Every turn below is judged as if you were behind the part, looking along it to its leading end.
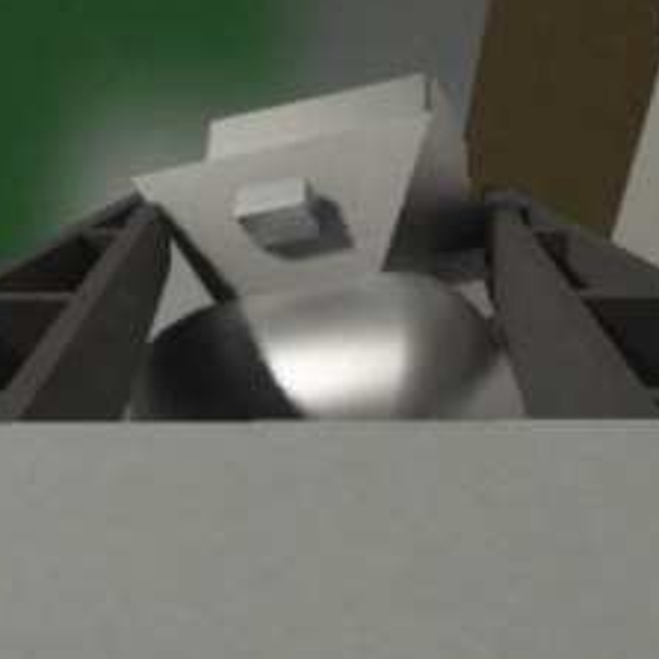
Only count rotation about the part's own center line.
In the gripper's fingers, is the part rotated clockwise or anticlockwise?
Anticlockwise
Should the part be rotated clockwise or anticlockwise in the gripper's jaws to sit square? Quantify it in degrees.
21 degrees clockwise
